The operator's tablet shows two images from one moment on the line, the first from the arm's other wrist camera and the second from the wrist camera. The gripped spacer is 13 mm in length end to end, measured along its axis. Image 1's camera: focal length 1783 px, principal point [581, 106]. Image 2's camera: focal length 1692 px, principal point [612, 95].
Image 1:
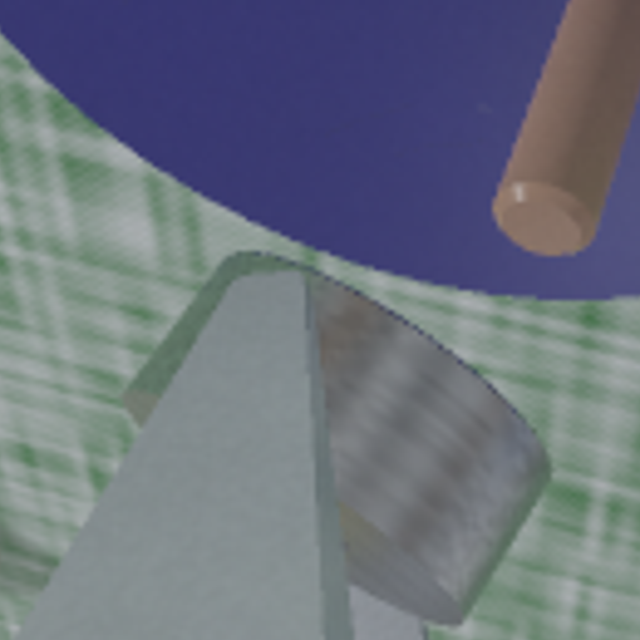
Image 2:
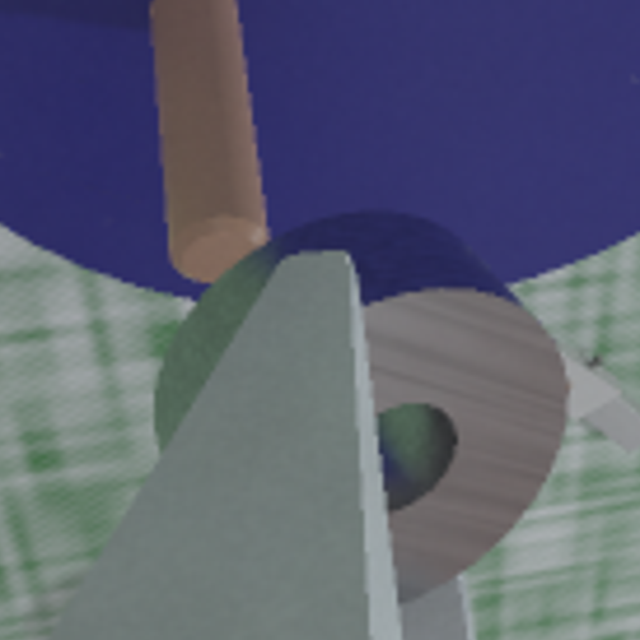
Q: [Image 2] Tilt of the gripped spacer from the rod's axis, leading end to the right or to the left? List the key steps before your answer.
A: Leading end at [333, 370]
10 mm back along its center line: [381, 436]
If it were straight, that would be at [349, 467]
The difference has a component of 35.2 px to the right
At about 12.58 px/mm, that's 35.2 / 12.58 = 2.8 mm
Its tail end leans asin(2.8 / 10) = 16° that way, so its leading end points to the left
Answer: Left
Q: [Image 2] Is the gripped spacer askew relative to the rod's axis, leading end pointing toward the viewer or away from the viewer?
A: Away
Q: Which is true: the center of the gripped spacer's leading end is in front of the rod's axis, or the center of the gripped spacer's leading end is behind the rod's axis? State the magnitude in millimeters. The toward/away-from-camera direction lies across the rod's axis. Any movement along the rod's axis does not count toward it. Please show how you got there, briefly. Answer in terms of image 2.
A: Image 2: leading end at [333, 370], rod at [220, 258]
Image 1: leading end at [386, 370], rod at [541, 228]
Let g be the gap along the axis, d the offset away from image 2's camera, and s the offset to the right in image 2
s ≈ 8.3 mm
In image 2 it looks 10.7 mm out along the axis: 0.74 g + 0.67 d - 0.02 s = 10.7
In image 1 it looks 14.6 mm out along the axis: 0.78 g - 0.61 d + 0.11 s = 14.6
Solving: g = 16.2 mm, d = -1.7 mm
Answer: In front, 1.7 mm
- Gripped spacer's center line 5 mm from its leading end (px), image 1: [350, 423]
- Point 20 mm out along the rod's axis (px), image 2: [240, 435]
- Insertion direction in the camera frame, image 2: [-0.24, -0.67, 0.70]
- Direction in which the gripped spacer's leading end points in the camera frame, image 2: [-0.51, -0.41, 0.75]
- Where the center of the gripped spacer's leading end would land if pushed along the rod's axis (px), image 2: [311, 232]
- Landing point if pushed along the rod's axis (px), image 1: [446, 219]
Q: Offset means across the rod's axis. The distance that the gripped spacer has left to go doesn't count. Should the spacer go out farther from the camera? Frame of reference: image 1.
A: No
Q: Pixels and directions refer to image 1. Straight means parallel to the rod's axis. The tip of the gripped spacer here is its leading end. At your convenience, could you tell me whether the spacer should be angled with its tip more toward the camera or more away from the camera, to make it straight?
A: Away
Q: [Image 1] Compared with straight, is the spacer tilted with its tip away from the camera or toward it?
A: It's tilted with its tip toward the camera.
